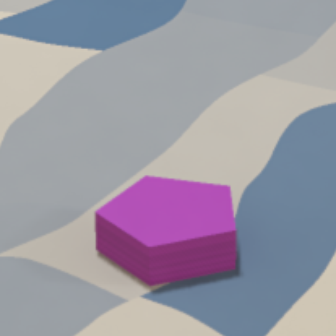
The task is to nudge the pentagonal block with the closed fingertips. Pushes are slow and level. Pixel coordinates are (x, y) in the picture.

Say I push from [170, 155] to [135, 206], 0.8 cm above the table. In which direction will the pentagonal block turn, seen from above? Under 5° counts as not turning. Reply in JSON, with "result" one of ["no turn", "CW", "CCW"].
{"result": "CCW"}
